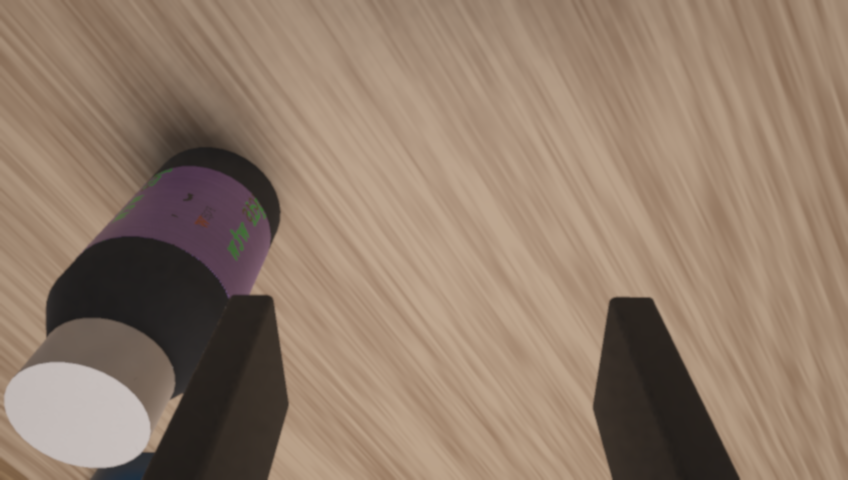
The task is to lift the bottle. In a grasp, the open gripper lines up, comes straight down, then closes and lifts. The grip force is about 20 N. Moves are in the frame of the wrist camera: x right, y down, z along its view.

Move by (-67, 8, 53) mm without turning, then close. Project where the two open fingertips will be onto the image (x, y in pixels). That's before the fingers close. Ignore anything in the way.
(28, 345) and (226, 347)

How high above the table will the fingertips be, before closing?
73 mm

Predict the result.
It's held firmly, and lifts cleanly.

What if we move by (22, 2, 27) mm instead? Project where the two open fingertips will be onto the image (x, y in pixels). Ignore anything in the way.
(437, 336) and (682, 338)

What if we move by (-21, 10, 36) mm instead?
(215, 373) and (441, 375)

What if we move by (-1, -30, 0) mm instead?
(274, 134) and (589, 134)
